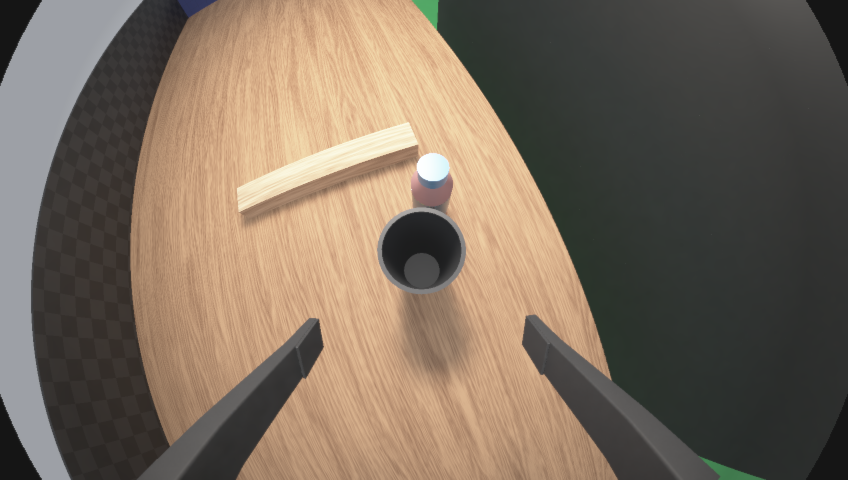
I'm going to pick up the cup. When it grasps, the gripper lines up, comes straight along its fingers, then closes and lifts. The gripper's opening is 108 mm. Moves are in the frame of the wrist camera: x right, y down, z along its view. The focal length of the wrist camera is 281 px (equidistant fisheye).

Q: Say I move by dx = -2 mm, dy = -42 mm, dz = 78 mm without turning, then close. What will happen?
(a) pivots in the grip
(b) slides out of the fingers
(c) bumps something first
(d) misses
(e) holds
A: e

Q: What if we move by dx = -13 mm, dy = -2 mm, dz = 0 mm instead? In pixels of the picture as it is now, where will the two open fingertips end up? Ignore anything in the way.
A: (300, 327) and (501, 328)

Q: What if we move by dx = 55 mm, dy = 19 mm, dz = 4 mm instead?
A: (424, 366) and (597, 348)

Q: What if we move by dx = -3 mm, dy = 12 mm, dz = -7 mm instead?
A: (314, 357) and (521, 355)
